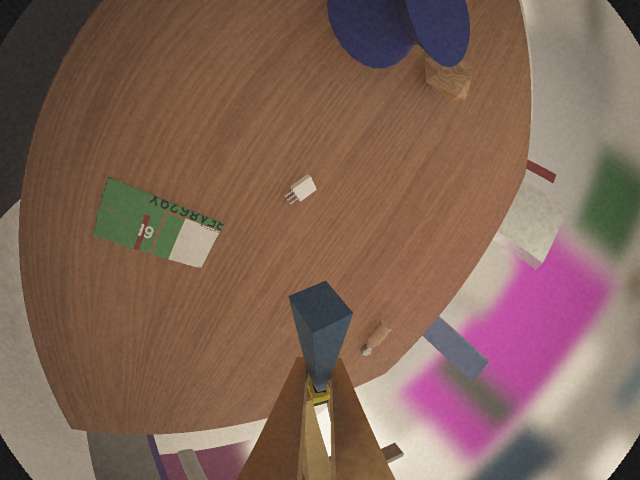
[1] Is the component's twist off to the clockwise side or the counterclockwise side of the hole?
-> counterclockwise
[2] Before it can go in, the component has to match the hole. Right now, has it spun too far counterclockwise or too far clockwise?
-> counterclockwise
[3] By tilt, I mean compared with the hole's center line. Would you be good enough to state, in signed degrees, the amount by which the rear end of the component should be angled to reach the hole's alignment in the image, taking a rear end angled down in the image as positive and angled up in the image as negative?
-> +4°
